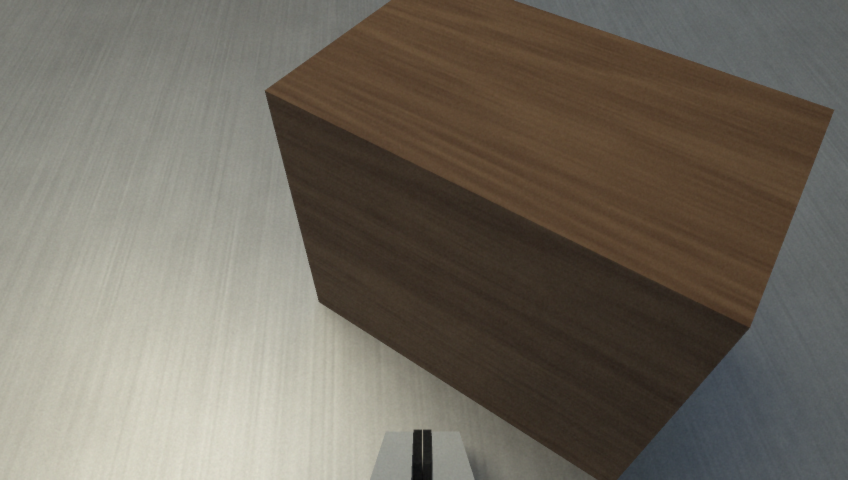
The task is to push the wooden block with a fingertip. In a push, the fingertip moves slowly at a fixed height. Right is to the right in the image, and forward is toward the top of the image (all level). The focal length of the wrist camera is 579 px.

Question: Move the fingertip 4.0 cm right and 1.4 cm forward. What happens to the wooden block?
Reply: It slides, and turns counterclockwise by about 20° (seen from above).
